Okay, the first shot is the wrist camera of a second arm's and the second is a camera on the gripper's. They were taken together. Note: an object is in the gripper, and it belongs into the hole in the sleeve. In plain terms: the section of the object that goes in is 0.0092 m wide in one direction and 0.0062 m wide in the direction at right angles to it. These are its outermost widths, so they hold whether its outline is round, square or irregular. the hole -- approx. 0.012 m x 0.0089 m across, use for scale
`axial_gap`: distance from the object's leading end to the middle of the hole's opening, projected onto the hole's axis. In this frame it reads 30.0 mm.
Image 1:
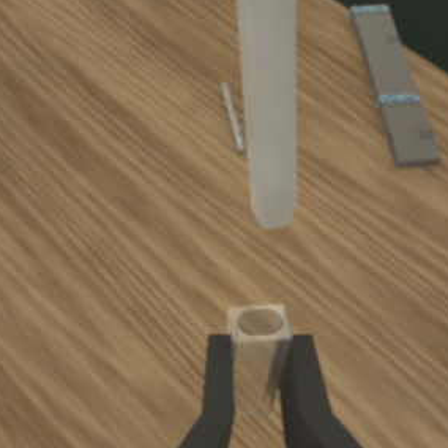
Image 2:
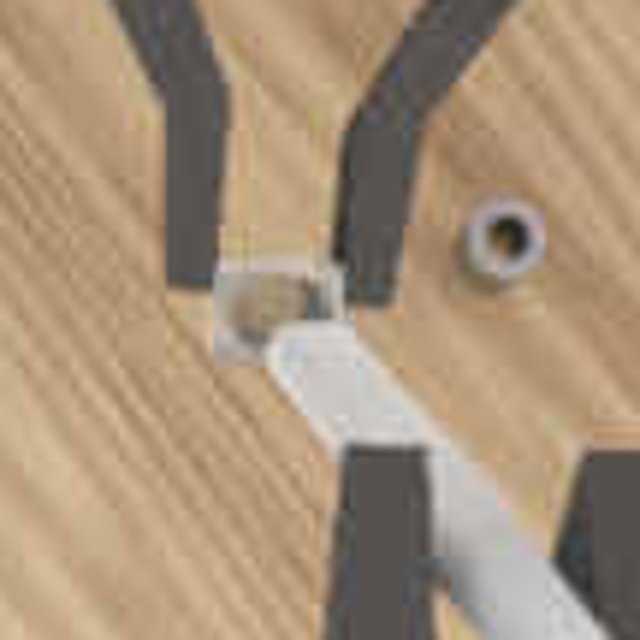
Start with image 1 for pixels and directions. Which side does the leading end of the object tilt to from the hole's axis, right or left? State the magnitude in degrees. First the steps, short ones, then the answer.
Leading end at [274, 223]
30 mm back along its center line: [268, 59]
If it were straight, that would be at [300, 69]
The difference has a component of 34.4 px left
At about 6.17 px/mm, that's 34.4 / 6.17 = 5.6 mm
Its tail end leans asin(5.6 / 30) = 11° that way, so its leading end points right
Final answer: Right, 11 degrees

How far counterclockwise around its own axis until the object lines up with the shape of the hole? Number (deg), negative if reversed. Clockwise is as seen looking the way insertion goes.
-1

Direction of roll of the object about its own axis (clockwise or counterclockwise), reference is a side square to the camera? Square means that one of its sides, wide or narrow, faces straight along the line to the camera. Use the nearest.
Counterclockwise

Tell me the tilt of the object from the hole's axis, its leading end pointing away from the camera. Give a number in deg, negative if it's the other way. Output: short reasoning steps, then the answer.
If it were straight, the object would be seen about 52° from end-on
It's seen about 61° from end-on
Its tail end leans 61 - 52 = 9° away from the camera, so its leading end points toward the camera
Final answer: -9

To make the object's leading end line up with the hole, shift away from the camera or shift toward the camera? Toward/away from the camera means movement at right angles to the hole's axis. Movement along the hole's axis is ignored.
Toward

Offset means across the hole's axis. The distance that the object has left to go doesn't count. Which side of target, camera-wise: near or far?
Far.

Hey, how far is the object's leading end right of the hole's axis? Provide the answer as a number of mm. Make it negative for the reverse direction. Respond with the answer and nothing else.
-0.5
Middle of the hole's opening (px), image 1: [260, 322]
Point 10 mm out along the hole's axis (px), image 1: [264, 295]
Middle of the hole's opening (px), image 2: [280, 313]
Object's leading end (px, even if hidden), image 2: [303, 342]
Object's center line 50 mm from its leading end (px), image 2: [442, 512]
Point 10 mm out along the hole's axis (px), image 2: [287, 318]
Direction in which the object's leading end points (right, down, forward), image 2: [-0.20, -0.37, 0.91]
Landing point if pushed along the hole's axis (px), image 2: [281, 324]
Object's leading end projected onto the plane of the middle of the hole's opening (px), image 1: [258, 318]
